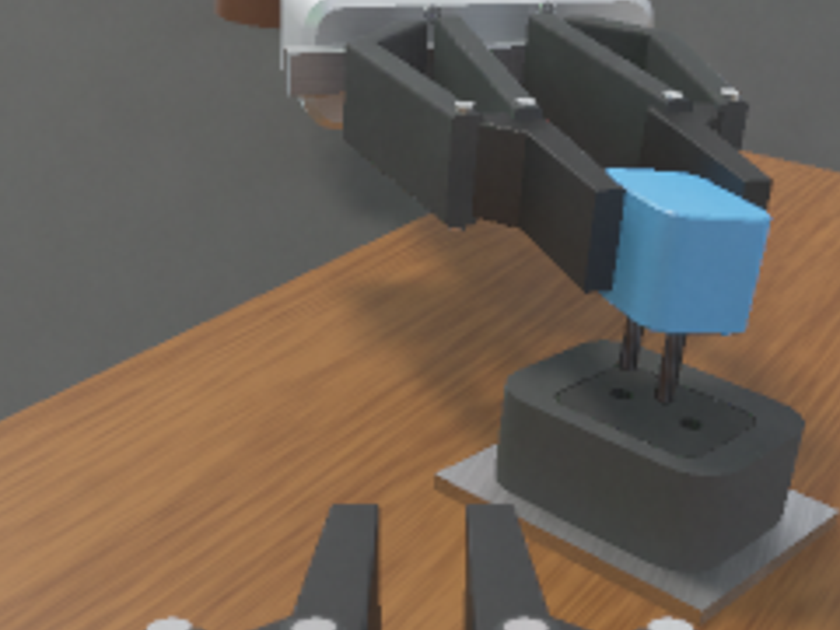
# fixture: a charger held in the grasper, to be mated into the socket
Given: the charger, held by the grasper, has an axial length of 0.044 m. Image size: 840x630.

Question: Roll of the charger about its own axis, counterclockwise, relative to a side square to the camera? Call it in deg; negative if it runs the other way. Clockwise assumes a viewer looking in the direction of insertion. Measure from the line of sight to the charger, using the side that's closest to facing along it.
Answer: 30
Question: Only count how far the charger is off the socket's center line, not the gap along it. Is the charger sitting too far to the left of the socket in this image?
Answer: Yes
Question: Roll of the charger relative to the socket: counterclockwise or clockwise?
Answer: Clockwise
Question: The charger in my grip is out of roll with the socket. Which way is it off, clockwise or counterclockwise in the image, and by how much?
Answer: Clockwise, by 31°.
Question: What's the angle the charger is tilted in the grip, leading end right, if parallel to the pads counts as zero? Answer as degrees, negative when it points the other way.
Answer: -6
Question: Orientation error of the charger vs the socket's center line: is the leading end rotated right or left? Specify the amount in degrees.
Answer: 1° left
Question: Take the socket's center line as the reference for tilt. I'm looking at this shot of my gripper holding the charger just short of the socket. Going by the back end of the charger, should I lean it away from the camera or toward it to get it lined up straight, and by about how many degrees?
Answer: Toward the camera, 5°
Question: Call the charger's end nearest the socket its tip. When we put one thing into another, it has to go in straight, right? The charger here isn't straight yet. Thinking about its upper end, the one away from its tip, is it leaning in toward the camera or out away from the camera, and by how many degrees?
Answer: Out away from the camera, 5 degrees.
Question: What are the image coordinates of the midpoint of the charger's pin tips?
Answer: (644, 384)
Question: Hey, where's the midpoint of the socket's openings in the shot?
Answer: (655, 408)
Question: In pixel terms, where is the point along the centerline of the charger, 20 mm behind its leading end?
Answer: (661, 299)
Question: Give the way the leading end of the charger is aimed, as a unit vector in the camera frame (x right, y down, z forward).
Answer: [-0.12, 0.90, 0.42]
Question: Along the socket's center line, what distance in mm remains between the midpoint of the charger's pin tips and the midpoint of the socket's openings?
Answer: 5.2 mm
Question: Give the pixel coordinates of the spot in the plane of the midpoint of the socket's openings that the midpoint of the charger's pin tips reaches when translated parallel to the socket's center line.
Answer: (640, 405)
